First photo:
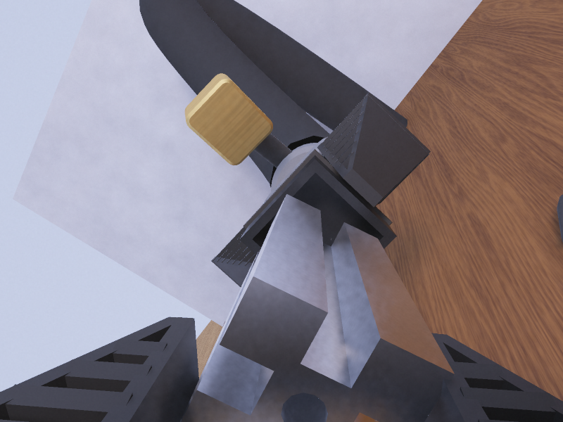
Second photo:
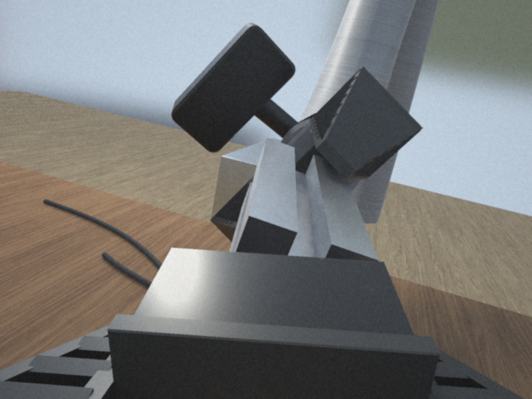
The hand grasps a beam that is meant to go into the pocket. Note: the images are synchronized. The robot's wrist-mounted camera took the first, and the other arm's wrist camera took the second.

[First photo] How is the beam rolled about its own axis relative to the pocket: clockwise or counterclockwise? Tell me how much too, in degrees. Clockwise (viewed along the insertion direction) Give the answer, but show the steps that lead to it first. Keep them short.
Across its tip, its midline runs from (264, 238) to (354, 281)
Matched to the pocket, that would run from (273, 226) to (345, 292)
So it's rolled about 17° counterclockwise
Answer: counterclockwise, 17°
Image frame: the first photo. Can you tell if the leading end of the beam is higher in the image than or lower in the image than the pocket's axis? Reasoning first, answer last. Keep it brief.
Tip at (309, 259), pocket at (317, 237)
Gap along the axis ≈ 16.4 mm
Pushed straight in, it lands at (310, 245)
Its miss has a component of 7.7 px down in the image
Scale that way ≈ 2.87 px/mm
Offset = 7.7 / 2.87 = 2.7 mm
Answer: lower
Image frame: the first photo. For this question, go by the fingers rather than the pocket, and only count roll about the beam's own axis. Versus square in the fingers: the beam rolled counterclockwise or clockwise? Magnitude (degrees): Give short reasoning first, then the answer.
Across its tip, its midline runs from (264, 238) to (354, 281)
Square in the fingers, that would run from (260, 257) to (359, 262)
So it's rolled about 24° clockwise
Answer: clockwise, 24°
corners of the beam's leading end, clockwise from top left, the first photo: (286, 193), (377, 238), (331, 322), (244, 280)
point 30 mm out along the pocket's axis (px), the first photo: (317, 265)
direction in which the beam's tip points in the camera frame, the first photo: [0.07, -0.19, 0.98]
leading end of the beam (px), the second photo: (290, 293)
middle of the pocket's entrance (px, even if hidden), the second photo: (271, 340)
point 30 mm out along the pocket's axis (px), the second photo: (276, 262)
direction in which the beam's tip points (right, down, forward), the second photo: [-0.05, 0.36, -0.93]
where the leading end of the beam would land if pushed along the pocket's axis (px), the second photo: (290, 342)
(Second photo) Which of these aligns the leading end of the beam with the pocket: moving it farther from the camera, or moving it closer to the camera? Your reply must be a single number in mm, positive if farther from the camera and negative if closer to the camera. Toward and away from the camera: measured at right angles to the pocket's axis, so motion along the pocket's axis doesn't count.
-0.2
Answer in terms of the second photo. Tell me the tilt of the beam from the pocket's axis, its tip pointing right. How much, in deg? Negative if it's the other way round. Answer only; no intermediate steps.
0
